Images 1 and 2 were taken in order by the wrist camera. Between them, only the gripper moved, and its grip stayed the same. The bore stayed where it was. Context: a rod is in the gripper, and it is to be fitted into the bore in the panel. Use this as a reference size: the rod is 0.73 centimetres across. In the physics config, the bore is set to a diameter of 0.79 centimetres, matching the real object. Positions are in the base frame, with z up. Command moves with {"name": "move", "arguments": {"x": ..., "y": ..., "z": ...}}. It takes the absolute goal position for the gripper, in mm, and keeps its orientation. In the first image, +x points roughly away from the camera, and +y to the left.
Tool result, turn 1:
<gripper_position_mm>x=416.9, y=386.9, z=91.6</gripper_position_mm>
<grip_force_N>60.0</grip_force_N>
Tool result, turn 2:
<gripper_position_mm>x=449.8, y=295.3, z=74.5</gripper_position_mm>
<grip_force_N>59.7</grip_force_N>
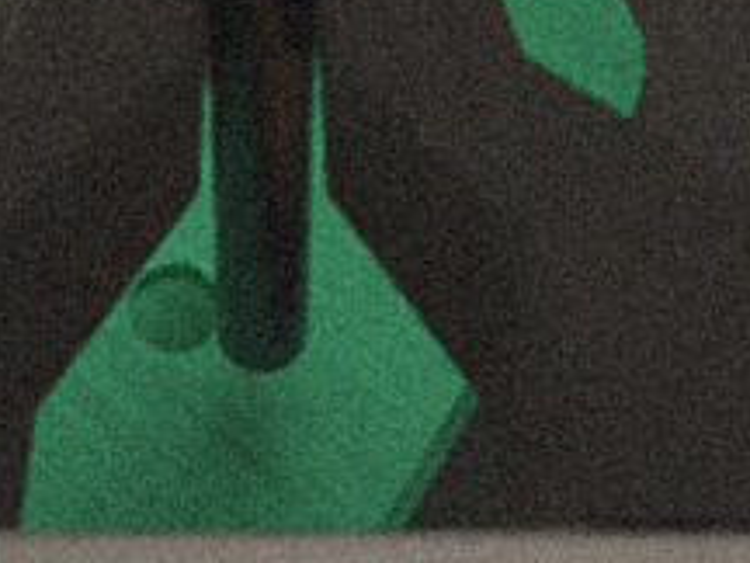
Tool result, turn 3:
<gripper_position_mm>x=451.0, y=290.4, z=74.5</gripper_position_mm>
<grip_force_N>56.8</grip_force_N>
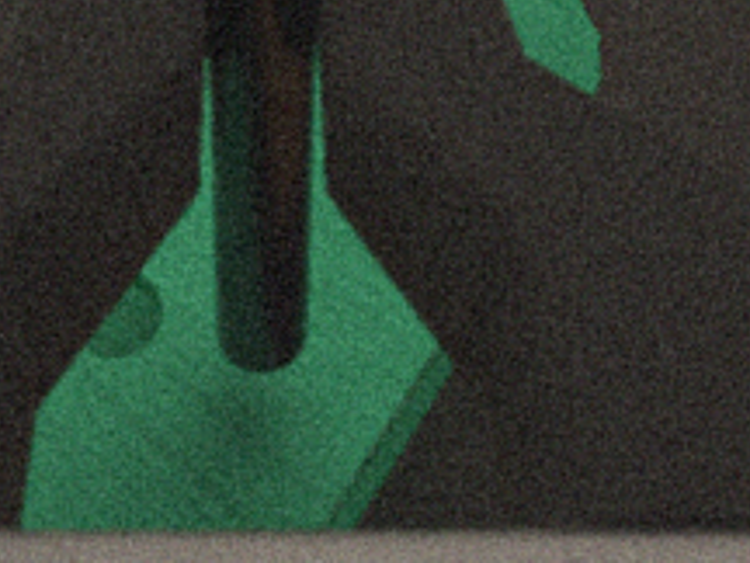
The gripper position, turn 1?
x=416.9, y=386.9, z=91.6
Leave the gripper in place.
{"name": "move", "arguments": {"x": 451.0, "y": 290.4, "z": 74.5}}
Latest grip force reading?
56.8 N
